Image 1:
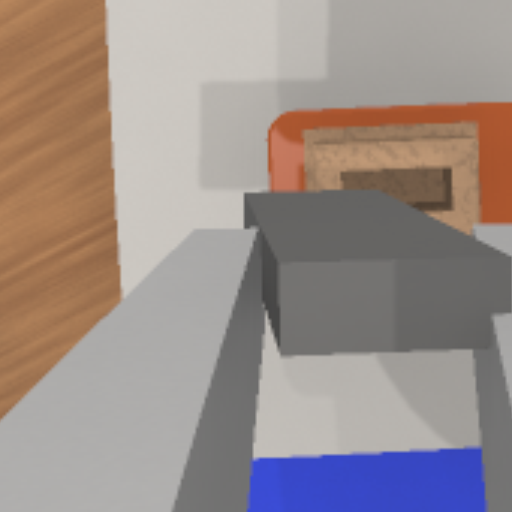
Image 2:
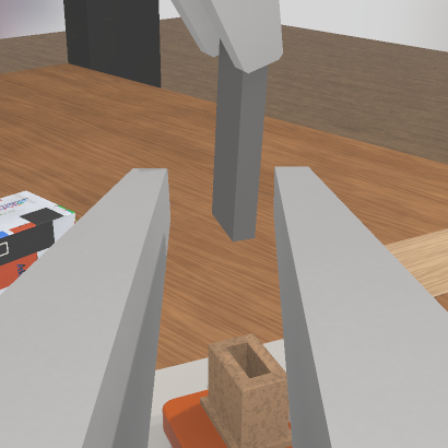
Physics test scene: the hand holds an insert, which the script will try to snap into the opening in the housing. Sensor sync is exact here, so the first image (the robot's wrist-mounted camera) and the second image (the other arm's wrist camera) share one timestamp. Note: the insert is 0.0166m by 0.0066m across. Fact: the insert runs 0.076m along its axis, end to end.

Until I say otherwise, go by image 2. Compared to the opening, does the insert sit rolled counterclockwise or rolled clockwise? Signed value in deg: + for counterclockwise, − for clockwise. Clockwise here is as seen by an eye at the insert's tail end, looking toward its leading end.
-2
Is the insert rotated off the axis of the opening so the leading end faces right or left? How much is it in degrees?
Left, 2 degrees
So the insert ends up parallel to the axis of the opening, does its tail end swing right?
No
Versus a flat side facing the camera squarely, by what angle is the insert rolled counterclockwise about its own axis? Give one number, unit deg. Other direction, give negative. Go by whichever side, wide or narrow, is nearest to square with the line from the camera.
+23
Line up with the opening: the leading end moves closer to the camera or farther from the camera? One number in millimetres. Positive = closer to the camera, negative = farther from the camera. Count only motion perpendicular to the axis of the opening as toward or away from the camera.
+11.0
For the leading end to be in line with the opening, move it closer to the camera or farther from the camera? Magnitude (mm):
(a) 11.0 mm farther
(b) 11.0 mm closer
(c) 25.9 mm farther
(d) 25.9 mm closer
b
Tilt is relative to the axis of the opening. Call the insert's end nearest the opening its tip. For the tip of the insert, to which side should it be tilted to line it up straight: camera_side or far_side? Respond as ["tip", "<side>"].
["tip", "camera_side"]
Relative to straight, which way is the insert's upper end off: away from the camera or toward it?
Its upper end is off toward the camera.
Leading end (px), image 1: (310, 217)
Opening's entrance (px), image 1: (397, 191)
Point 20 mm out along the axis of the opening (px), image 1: (402, 201)
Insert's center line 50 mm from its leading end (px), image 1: (355, 263)
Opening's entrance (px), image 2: (248, 359)
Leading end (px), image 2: (232, 225)
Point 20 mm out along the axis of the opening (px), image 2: (249, 299)
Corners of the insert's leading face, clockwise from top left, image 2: (211, 213), (232, 210), (254, 238), (232, 241)
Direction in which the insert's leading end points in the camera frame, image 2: [-0.08, 0.88, 0.47]
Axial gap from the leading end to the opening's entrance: 37.8 mm
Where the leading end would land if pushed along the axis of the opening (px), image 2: (231, 338)
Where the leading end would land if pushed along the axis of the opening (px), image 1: (317, 195)
